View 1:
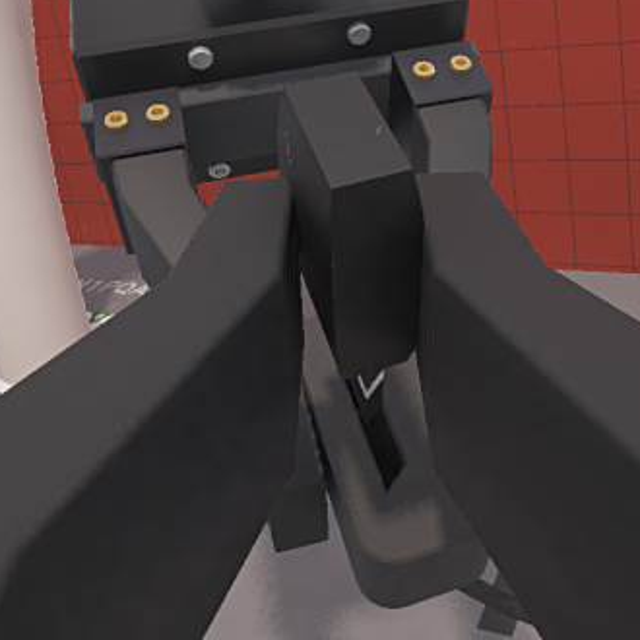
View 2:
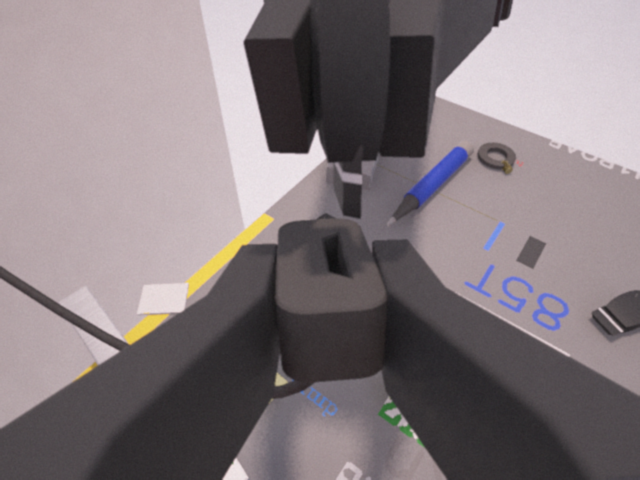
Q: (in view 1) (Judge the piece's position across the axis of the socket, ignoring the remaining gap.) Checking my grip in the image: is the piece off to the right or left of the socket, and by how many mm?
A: Left, 2.7 mm

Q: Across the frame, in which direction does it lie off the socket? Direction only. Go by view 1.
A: left

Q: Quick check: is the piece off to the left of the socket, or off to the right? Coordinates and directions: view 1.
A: It's off to the left.

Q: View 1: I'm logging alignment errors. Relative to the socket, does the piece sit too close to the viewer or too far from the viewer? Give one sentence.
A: It sits too far from the viewer.

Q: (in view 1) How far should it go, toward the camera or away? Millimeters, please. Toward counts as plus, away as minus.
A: +1.4 mm
